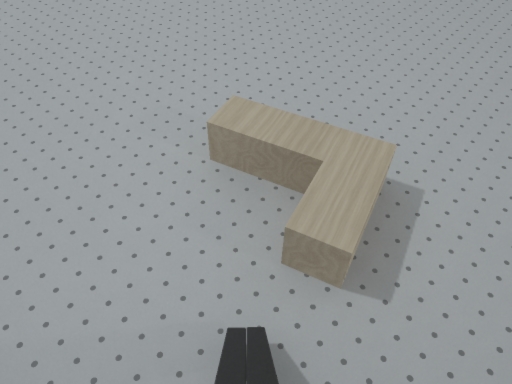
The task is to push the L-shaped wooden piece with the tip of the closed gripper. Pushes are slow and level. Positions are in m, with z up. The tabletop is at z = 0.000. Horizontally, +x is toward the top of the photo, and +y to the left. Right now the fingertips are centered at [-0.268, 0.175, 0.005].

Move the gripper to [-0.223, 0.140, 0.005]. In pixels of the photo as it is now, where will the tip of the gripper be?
[326, 243]

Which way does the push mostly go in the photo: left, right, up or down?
up

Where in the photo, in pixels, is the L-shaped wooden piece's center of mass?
[307, 172]

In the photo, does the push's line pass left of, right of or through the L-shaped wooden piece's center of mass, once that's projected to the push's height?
Right of it

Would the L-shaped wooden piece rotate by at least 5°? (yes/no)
yes
